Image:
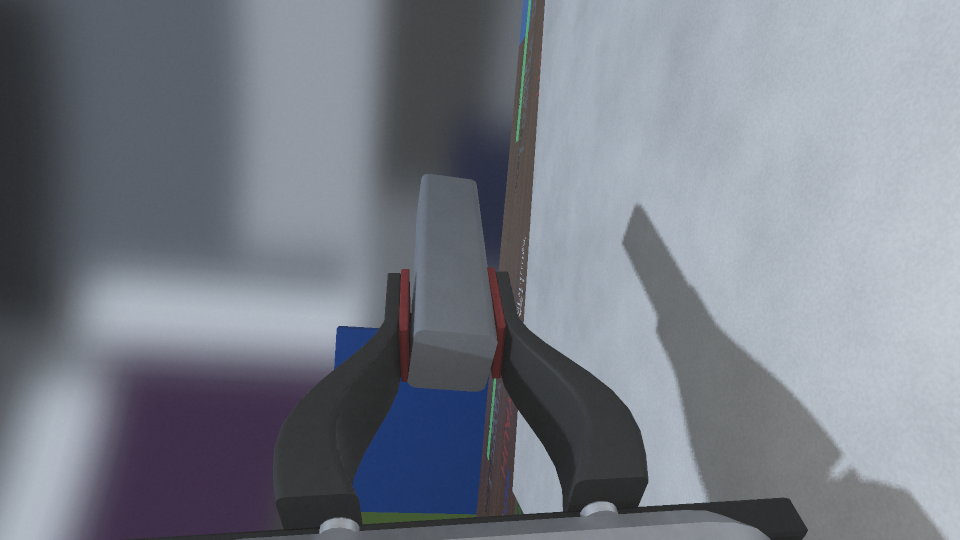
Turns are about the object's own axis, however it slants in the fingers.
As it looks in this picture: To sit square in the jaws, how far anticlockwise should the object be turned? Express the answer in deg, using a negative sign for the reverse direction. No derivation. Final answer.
+7
